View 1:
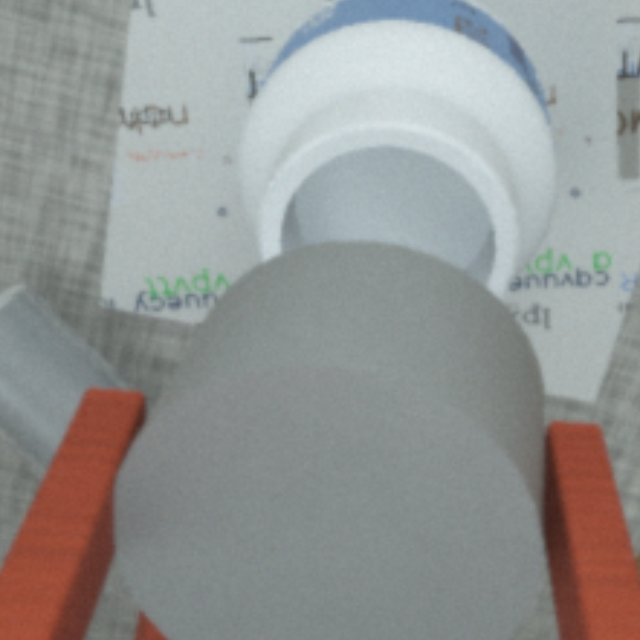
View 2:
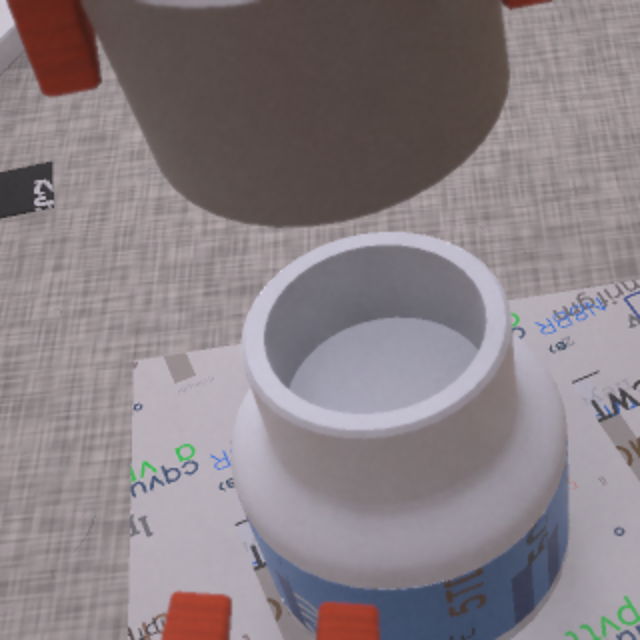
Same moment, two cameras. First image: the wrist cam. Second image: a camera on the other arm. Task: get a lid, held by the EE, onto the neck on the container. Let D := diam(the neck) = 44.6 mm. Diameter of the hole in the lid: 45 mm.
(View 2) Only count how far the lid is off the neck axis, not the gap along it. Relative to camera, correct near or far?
Far
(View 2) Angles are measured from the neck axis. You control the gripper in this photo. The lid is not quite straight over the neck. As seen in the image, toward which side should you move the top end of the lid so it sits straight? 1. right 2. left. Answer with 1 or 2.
1
